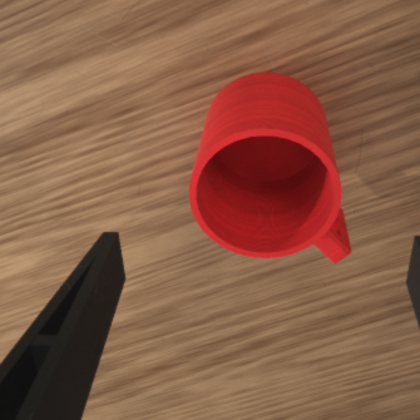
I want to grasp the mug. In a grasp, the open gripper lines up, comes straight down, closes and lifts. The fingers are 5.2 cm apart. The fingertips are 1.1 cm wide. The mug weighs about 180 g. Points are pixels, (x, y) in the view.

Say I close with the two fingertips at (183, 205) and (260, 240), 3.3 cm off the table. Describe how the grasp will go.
The fingers miss it, and close on air.
